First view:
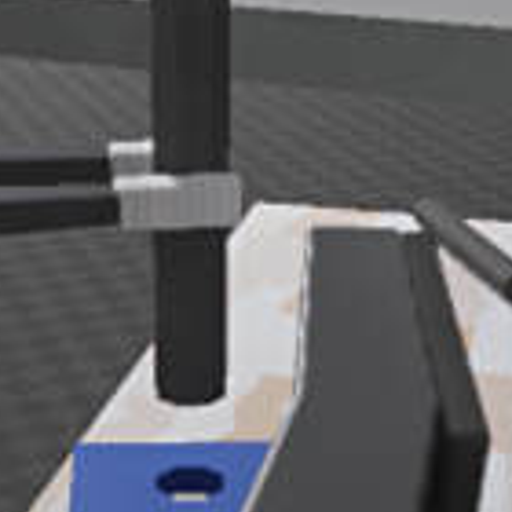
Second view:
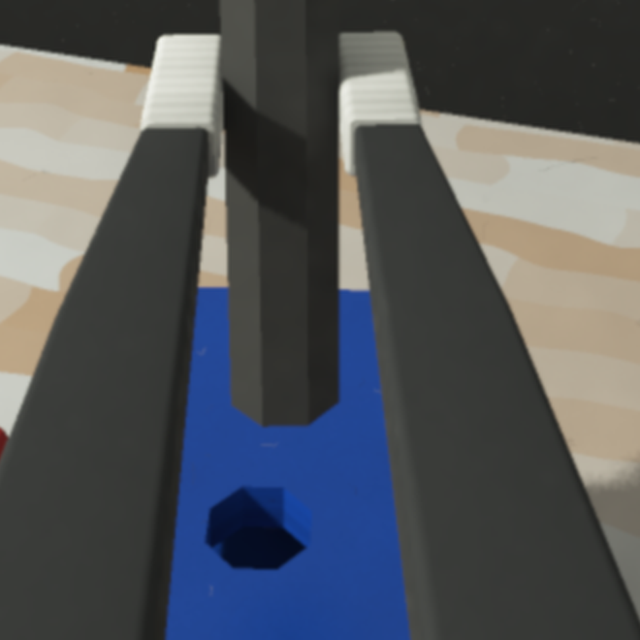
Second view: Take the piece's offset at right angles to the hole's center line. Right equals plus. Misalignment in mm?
3.7 mm
